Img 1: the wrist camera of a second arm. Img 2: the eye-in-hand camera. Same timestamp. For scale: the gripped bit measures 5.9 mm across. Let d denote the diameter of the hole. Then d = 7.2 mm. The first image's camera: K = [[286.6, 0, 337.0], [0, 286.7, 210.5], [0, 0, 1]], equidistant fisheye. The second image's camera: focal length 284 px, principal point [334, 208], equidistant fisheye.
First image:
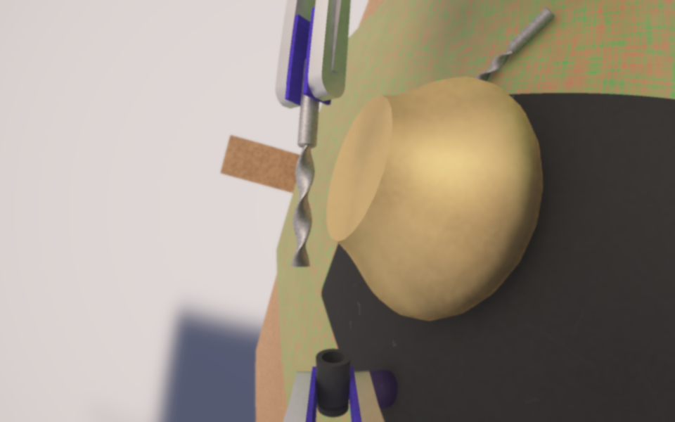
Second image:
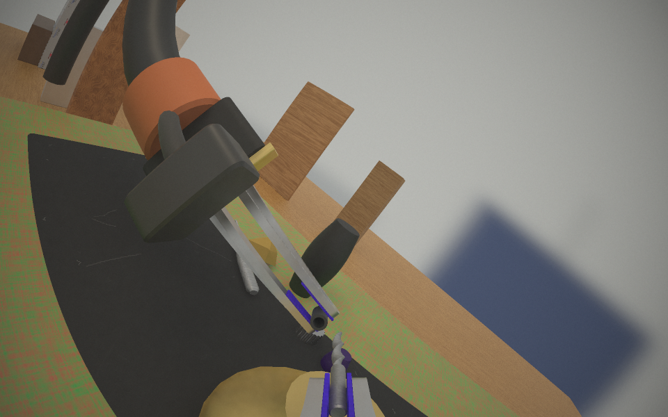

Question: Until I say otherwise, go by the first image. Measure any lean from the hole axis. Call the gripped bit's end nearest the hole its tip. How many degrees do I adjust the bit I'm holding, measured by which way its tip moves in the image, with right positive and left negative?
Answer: 3°
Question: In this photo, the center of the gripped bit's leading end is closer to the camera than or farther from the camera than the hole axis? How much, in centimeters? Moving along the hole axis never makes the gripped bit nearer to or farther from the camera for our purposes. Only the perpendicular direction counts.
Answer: farther, 0.6 cm
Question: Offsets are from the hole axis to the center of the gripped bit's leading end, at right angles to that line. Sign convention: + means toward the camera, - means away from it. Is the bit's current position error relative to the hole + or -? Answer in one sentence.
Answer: The error is -.
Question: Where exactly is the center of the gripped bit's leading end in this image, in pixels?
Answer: [300, 266]
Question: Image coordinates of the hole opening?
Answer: [333, 357]
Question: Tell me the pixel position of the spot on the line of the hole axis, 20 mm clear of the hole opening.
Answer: [333, 299]
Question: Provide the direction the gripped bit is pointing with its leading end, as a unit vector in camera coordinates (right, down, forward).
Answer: [-0.05, 1.00, 0.03]
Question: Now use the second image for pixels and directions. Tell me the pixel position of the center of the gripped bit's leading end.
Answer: [338, 335]
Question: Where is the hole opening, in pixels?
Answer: [318, 322]
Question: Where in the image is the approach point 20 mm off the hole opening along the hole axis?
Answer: [317, 333]
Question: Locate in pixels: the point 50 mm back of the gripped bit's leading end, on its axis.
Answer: [338, 387]
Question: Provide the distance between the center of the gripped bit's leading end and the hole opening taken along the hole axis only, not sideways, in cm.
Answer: 2.9 cm
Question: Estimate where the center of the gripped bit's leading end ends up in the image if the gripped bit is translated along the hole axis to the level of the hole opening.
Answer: [337, 319]
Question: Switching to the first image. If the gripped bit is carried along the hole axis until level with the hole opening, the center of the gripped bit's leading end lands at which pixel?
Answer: [302, 348]
